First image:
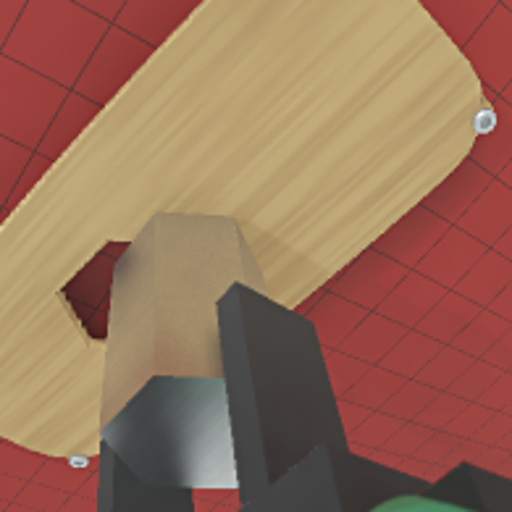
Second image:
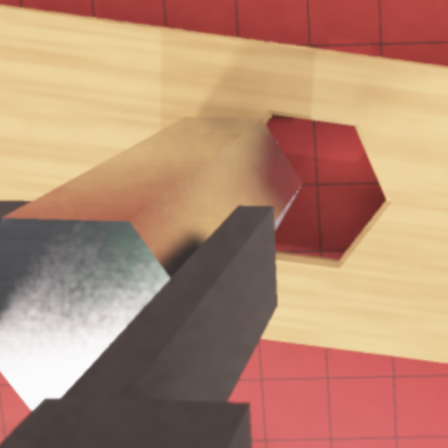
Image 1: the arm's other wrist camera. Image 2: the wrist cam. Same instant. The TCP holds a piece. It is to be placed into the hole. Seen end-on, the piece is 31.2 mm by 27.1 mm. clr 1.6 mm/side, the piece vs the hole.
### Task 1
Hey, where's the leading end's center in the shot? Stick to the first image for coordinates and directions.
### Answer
[188, 269]
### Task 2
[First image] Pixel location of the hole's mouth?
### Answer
[138, 302]
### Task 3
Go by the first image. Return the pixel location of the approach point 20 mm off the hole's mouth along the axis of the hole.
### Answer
[142, 368]
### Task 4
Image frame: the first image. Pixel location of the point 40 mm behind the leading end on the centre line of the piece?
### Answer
[197, 411]
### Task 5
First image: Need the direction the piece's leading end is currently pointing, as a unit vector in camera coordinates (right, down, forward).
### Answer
[-0.08, -0.47, 0.88]
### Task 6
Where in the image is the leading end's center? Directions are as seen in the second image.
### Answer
[227, 181]
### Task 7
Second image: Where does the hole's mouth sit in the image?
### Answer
[304, 190]
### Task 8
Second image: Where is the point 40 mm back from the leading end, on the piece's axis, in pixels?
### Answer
[107, 293]
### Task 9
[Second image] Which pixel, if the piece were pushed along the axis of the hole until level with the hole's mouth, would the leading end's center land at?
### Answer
[232, 177]
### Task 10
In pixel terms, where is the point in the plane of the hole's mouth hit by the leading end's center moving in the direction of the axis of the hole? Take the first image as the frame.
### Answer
[187, 261]
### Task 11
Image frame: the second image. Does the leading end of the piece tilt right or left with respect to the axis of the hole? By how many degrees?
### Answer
Right, 1.3°
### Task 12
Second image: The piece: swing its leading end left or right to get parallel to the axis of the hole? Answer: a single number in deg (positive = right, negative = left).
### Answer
-1.3
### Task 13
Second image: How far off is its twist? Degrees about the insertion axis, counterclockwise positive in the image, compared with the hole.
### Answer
+6.8
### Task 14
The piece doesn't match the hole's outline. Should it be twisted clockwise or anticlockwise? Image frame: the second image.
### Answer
clockwise
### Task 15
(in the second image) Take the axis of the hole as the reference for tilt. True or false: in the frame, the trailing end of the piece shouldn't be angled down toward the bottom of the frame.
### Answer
True
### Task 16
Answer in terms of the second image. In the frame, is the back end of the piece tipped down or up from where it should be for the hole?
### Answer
down
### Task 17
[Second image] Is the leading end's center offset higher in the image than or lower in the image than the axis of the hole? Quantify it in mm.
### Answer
Higher, 2.9 mm
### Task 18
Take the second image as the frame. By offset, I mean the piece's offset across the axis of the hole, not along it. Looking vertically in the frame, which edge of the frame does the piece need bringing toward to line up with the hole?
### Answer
The bottom edge
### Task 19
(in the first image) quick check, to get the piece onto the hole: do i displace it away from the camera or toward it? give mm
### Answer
away from the camera, 10.3 mm
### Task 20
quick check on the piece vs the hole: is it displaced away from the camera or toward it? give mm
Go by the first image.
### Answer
toward the camera, 10.3 mm
